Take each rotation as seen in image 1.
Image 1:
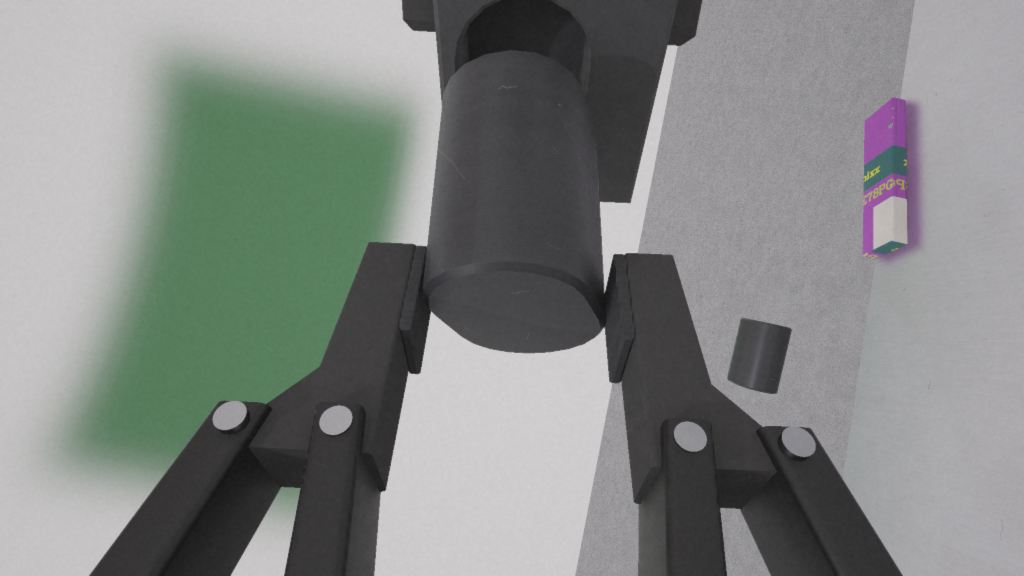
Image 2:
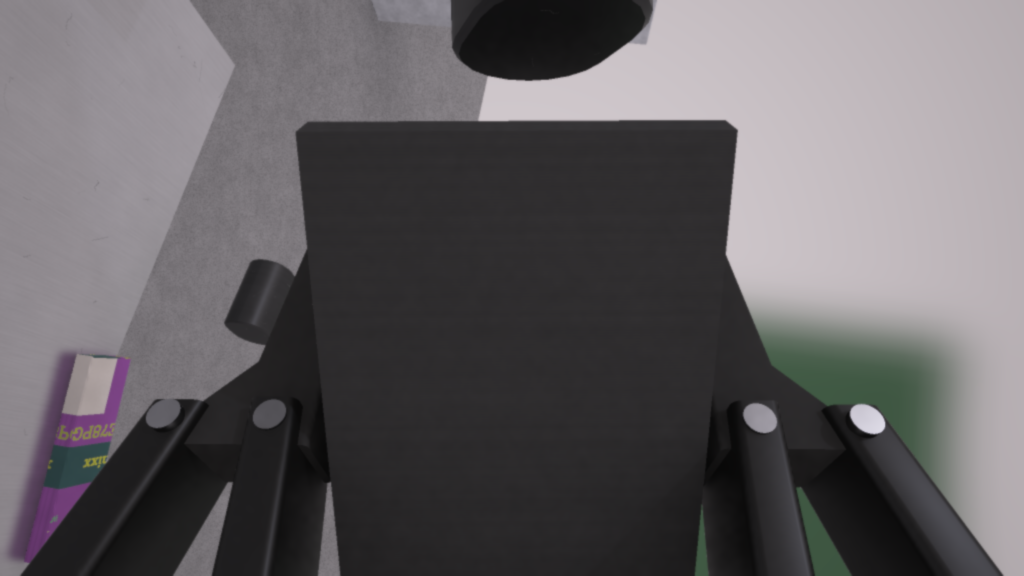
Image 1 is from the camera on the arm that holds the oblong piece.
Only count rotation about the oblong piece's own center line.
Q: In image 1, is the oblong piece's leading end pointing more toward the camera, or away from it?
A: Away

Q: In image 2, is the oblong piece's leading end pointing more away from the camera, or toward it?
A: Toward

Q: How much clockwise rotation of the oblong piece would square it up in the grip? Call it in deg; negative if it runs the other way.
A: 21.4
